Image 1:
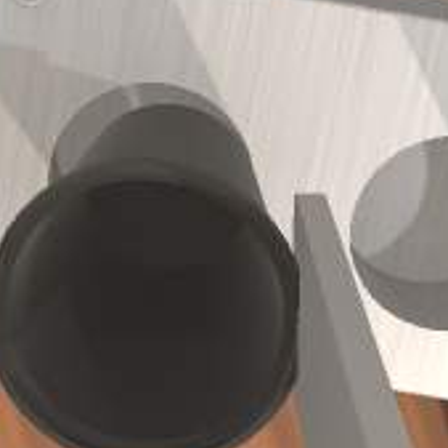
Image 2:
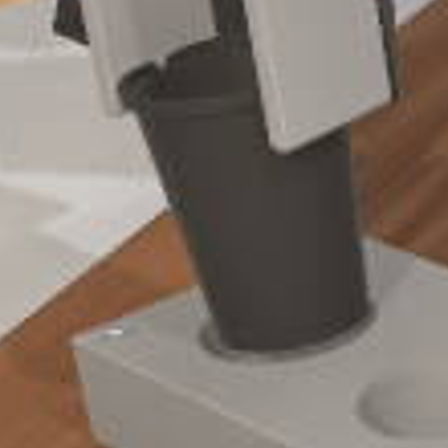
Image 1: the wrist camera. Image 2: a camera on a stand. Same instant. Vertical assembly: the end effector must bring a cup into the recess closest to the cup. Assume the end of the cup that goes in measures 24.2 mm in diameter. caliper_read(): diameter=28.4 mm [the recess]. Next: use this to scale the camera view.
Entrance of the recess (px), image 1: (150, 182)
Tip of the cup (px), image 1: (168, 189)
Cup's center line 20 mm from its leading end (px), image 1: (157, 244)
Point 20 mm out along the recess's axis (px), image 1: (150, 237)
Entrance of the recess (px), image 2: (287, 324)
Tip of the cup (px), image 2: (294, 321)
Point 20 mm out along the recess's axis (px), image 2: (265, 205)
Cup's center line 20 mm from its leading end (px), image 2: (265, 201)
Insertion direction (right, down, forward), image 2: [0.11, 0.86, 0.50]
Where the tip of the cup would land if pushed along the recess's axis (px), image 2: (295, 328)
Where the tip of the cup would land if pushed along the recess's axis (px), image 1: (167, 186)
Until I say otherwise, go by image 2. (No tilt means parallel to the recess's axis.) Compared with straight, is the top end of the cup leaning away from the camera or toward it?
Away
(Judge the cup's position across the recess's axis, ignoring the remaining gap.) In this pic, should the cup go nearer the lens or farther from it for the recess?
Farther
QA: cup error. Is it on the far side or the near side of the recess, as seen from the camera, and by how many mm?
Near side, 2 mm
